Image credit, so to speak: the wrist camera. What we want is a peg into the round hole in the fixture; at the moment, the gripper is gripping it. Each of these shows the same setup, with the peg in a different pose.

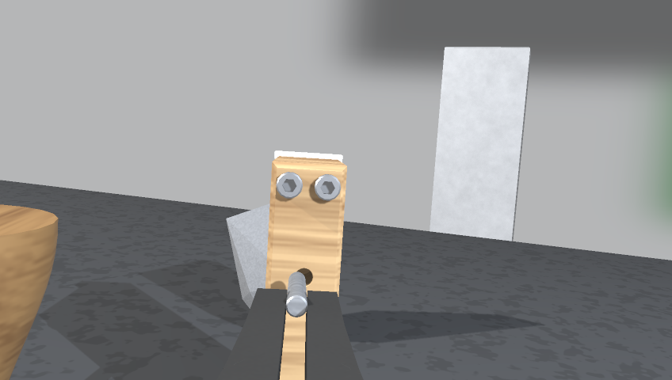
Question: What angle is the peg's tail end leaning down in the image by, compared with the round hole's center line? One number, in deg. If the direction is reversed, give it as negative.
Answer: -6
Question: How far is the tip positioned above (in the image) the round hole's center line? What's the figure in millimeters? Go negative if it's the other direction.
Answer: +1
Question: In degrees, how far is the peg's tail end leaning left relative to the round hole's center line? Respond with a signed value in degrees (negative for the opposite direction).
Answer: -1
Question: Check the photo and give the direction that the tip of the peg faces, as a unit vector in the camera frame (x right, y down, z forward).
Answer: [-0.07, 0.01, 1.00]

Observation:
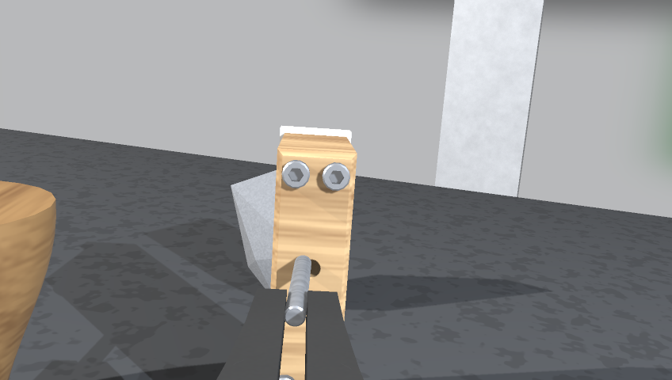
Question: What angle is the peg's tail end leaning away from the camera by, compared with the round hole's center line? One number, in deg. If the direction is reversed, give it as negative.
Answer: -1
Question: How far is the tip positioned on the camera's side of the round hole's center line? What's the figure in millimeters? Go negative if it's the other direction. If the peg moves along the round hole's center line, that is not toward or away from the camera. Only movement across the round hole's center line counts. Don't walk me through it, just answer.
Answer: +2
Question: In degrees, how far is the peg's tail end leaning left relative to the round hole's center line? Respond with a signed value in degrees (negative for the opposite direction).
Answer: +2
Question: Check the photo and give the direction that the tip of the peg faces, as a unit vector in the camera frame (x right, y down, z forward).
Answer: [-0.02, -0.18, 0.98]

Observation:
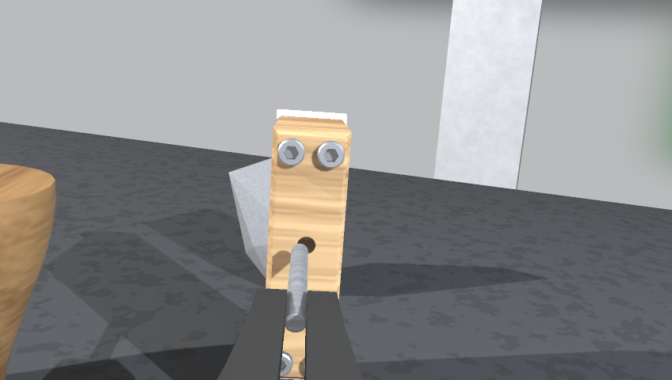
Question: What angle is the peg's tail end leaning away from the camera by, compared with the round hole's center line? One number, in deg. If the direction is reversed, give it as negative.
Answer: +6
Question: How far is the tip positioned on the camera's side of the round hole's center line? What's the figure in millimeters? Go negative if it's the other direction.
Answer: 0
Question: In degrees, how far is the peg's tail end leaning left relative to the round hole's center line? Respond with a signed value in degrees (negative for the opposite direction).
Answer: 0
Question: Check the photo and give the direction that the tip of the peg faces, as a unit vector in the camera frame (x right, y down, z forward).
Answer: [-0.04, -0.31, 0.95]

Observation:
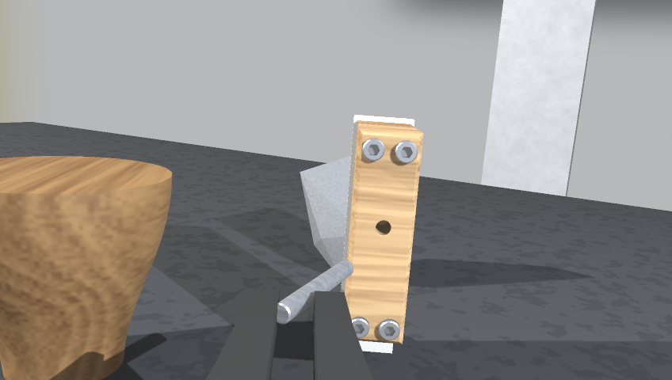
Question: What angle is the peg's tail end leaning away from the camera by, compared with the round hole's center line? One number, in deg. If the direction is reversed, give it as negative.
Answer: -4
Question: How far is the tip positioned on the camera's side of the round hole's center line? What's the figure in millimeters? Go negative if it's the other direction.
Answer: 0
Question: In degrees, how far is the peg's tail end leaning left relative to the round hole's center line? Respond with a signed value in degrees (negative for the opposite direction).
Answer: +21
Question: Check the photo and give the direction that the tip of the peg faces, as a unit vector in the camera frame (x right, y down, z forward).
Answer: [0.38, -0.14, 0.91]

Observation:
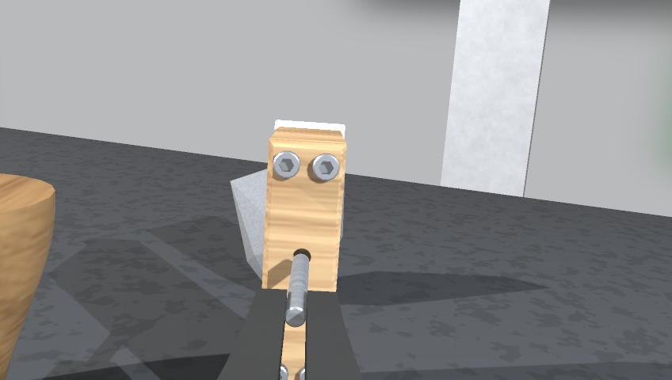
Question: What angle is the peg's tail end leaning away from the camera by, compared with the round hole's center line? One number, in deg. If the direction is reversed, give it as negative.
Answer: 0
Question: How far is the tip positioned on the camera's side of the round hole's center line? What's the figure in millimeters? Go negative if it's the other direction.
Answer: 0
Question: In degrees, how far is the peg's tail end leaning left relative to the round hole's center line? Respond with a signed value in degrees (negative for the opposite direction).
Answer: 0
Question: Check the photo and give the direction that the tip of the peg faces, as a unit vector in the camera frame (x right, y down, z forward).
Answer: [-0.04, -0.19, 0.98]
